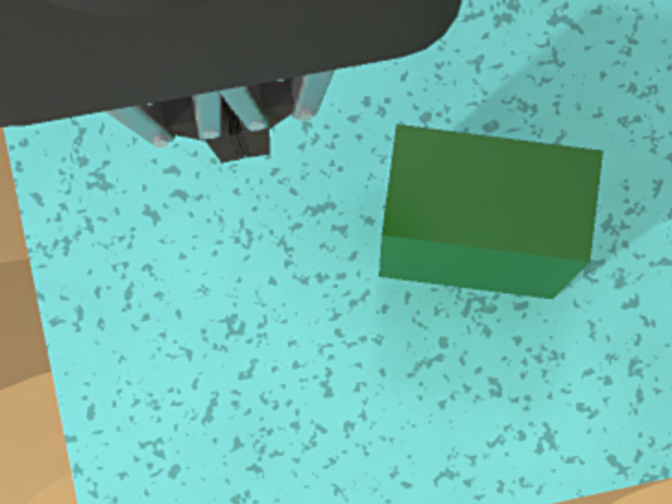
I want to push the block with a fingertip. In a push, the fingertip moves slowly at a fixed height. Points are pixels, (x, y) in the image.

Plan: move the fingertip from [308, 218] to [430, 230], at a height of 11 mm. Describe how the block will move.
It slides along with almost no turn.
